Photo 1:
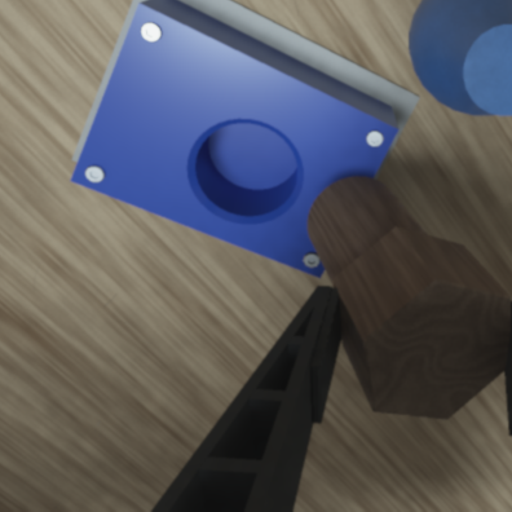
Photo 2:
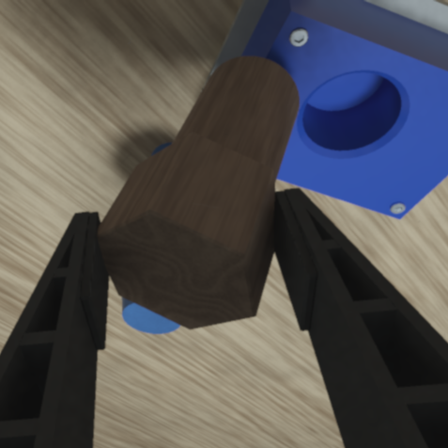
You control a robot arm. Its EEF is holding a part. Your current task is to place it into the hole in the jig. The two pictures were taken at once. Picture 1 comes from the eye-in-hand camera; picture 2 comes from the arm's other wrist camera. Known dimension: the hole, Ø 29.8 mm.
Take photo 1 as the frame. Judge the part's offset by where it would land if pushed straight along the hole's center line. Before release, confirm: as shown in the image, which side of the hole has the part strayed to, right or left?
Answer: Right
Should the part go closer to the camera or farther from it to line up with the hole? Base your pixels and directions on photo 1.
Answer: Closer
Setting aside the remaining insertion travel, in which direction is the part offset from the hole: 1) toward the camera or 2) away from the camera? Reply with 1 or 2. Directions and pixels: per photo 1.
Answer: 2
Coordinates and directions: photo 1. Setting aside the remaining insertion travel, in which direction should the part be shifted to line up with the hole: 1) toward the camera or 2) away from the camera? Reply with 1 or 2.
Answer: 1
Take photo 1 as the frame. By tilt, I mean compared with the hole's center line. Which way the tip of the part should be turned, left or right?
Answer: It should be turned to the right.
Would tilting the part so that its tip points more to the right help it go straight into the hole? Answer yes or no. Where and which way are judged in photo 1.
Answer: yes
